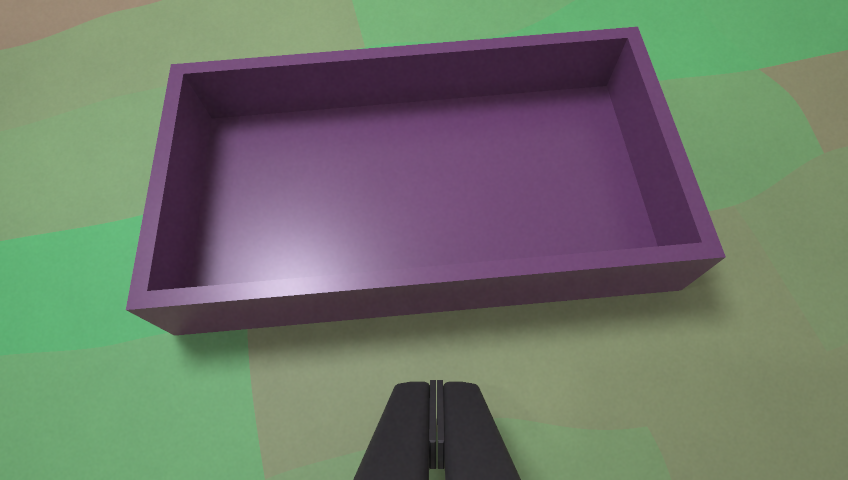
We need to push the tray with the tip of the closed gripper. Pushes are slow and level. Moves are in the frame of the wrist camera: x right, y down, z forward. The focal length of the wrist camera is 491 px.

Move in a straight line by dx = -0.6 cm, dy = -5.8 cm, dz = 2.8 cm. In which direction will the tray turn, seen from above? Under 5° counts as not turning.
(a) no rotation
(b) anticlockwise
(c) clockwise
a
